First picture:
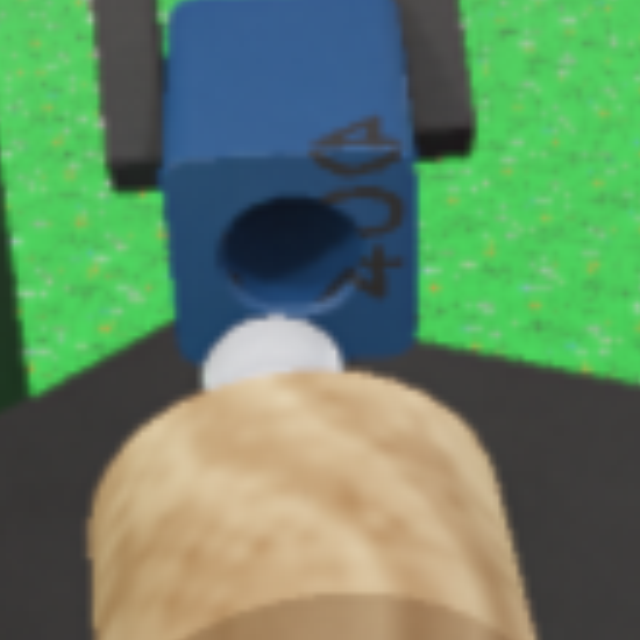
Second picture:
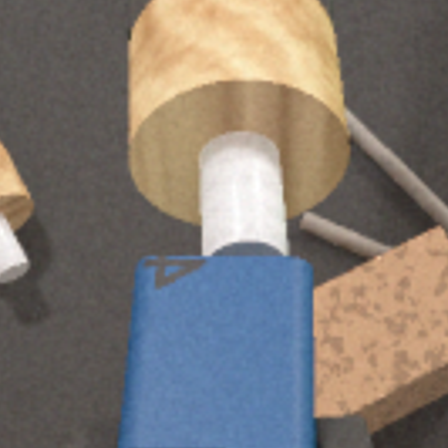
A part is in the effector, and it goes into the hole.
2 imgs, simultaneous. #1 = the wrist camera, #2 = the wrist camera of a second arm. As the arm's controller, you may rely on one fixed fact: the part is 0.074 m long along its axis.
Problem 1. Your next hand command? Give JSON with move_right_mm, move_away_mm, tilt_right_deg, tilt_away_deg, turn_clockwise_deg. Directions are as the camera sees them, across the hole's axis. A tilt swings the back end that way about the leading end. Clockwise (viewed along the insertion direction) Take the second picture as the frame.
{"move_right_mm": -2.4, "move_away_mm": -4.2, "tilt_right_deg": 4, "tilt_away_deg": 0, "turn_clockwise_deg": 0}
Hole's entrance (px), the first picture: x=292, y=257
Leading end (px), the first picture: x=272, y=368
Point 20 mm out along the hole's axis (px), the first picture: x=298, y=404
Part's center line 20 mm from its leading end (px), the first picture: x=295, y=527
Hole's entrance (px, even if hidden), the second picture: x=226, y=307
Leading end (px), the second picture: x=246, y=265
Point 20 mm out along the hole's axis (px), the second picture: x=231, y=192
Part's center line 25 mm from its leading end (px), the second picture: x=237, y=134
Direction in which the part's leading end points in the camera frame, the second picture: [0.04, 0.80, -0.60]
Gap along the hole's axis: 10.3 mm
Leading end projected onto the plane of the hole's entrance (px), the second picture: x=244, y=326
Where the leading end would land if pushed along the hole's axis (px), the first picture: x=270, y=296
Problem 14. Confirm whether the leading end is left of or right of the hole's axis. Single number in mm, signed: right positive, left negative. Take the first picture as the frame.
-2.1
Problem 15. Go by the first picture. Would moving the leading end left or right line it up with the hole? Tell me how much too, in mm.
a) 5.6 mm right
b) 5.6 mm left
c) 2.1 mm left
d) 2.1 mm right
d
